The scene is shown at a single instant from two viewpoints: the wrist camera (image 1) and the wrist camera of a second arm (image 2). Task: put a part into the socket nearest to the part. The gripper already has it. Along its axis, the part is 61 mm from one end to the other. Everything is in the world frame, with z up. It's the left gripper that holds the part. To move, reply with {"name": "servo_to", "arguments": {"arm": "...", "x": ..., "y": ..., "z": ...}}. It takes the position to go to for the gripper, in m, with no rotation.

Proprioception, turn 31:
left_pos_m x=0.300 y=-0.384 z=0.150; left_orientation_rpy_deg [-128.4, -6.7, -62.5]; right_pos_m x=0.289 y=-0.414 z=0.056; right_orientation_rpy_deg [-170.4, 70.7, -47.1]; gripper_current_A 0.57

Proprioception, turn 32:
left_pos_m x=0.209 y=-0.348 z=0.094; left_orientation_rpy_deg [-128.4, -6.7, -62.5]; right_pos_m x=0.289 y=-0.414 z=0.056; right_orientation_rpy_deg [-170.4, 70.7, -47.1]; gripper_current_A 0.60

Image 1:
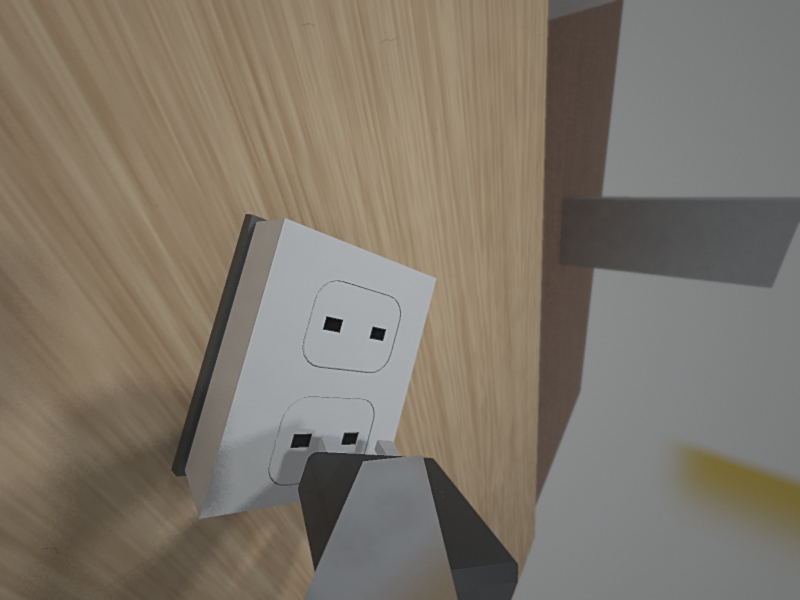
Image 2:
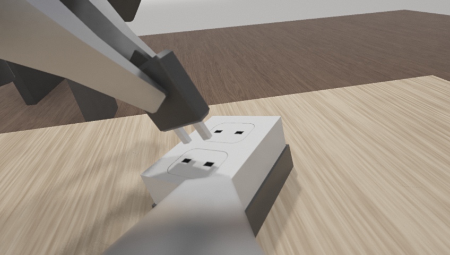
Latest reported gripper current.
0.60 A

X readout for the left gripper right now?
0.209 m

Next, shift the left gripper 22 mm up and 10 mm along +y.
{"name": "servo_to", "arguments": {"arm": "left", "x": 0.209, "y": -0.338, "z": 0.116}}

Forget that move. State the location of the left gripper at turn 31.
x=0.300 y=-0.384 z=0.150
